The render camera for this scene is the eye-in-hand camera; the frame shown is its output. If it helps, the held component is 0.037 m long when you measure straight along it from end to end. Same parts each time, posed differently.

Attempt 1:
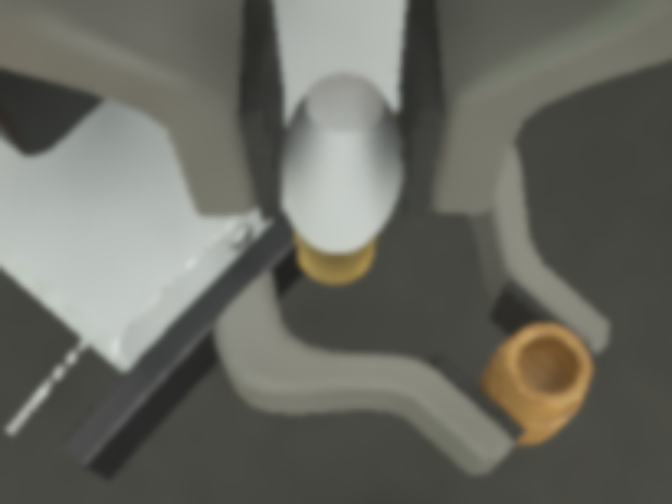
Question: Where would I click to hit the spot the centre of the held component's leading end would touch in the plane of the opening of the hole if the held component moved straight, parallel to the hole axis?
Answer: (337, 312)

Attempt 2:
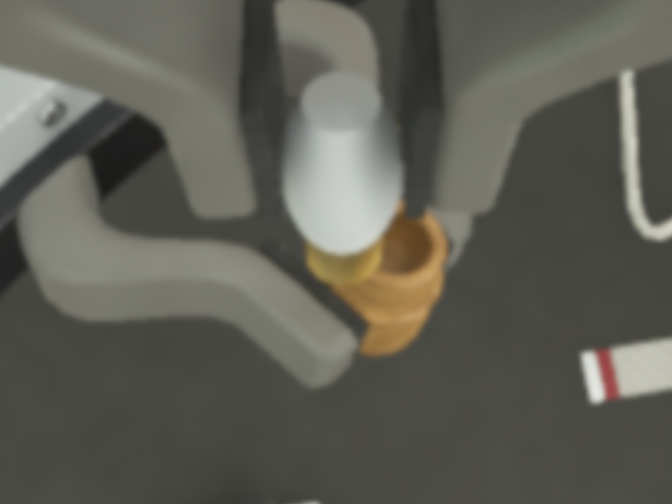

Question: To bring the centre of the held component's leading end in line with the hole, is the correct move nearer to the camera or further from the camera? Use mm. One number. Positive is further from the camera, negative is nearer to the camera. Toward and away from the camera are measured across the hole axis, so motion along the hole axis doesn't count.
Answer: 5.1

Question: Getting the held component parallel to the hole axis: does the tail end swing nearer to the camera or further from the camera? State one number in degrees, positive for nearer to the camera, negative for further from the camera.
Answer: -4

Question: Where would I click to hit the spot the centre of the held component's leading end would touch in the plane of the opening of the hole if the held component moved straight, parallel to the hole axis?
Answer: (342, 257)

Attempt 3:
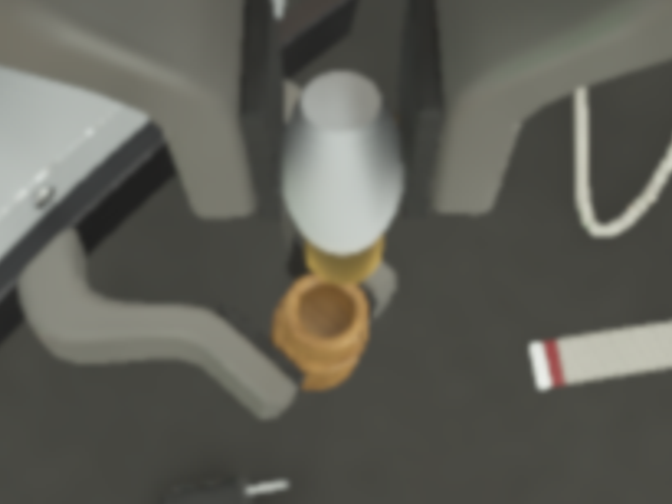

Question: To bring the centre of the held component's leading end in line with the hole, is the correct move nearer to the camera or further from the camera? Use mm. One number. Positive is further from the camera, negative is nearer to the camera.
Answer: 2.8

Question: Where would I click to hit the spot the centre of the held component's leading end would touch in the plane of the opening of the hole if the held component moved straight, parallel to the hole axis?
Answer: (320, 323)

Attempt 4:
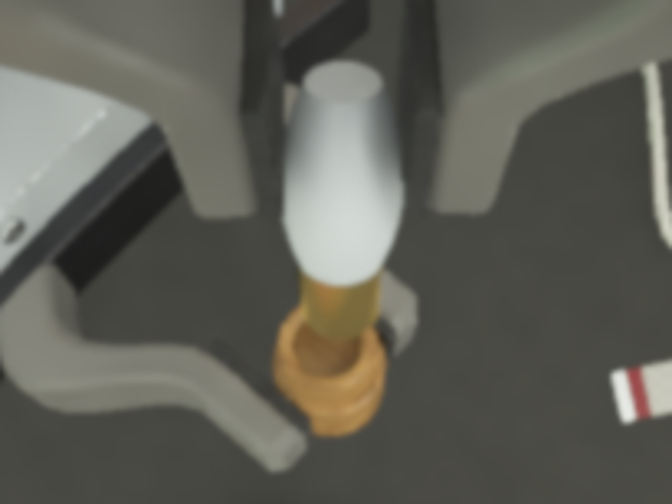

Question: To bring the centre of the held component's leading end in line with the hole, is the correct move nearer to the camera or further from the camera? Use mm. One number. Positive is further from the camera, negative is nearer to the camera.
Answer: 0.2

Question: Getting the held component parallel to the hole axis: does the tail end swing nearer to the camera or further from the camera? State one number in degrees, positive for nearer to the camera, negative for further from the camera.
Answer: 19

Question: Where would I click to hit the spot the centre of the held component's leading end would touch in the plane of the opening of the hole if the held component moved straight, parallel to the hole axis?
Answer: (340, 342)

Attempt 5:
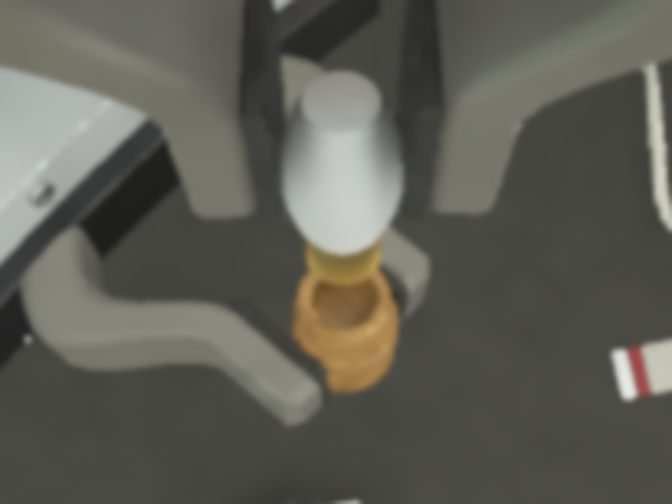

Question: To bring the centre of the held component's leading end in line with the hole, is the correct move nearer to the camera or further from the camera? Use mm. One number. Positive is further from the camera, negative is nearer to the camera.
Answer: 0.0

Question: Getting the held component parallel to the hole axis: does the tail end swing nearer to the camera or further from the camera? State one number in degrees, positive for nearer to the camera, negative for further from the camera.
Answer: 0

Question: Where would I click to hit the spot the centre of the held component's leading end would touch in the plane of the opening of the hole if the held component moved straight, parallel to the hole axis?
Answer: (344, 297)

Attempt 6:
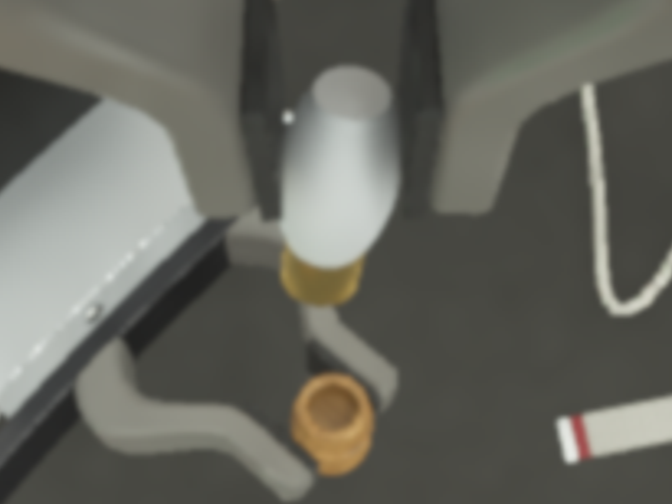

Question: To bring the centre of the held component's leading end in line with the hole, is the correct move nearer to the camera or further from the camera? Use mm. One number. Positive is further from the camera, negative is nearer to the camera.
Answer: 0.2

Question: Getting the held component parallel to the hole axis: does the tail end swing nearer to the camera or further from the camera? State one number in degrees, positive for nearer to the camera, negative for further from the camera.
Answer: 5

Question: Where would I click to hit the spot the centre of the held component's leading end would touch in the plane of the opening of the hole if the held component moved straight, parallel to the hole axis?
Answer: (317, 407)
